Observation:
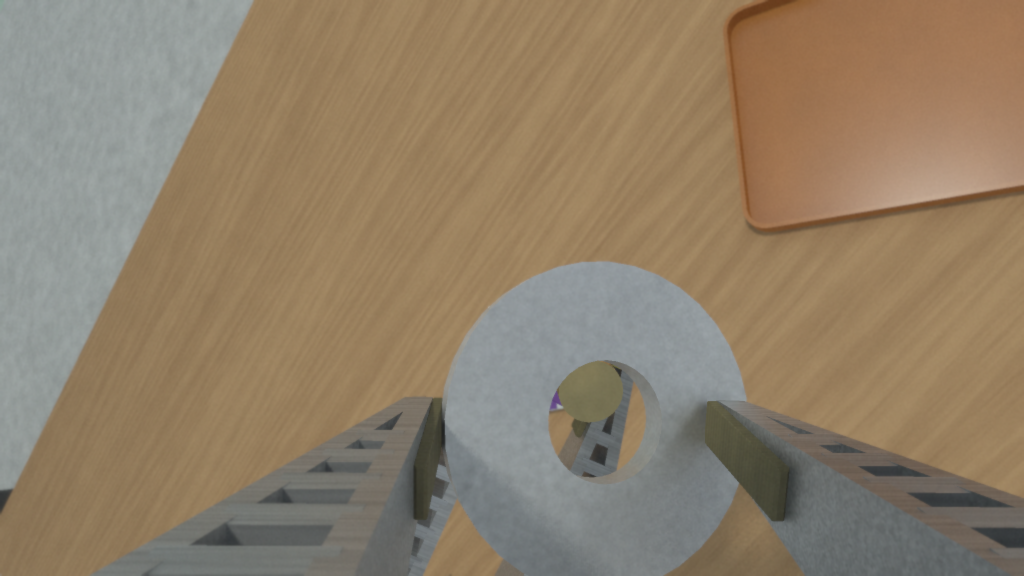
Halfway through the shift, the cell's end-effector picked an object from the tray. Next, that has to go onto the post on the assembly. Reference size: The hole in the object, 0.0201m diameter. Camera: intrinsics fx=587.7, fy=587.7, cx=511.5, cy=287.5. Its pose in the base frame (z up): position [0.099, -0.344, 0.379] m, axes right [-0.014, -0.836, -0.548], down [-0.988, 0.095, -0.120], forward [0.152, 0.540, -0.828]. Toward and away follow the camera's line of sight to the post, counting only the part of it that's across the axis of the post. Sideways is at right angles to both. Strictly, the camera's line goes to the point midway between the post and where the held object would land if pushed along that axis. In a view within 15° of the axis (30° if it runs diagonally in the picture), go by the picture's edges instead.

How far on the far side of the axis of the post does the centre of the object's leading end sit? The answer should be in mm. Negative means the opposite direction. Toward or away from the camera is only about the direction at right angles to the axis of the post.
-4

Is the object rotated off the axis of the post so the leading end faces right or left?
left

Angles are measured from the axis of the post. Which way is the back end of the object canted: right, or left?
It's canted right.

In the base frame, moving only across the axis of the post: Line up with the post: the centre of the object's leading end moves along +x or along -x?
-x

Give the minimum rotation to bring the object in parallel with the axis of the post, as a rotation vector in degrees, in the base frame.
[-12, -11, -12]

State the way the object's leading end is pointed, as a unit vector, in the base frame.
[0.03, 0.73, -0.68]

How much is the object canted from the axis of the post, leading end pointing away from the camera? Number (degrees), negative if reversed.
9

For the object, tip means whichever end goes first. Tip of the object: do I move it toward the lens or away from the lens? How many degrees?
Toward the lens, 9°

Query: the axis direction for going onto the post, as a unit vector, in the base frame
[0.30, 0.55, -0.78]
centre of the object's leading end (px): [593, 418]
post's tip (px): [591, 391]
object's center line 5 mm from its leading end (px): [604, 420]
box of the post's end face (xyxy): [558, 360, 622, 422]
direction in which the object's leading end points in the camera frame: [-0.24, 0.12, 0.96]
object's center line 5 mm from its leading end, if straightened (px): [598, 429]
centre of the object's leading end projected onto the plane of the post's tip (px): [575, 379]
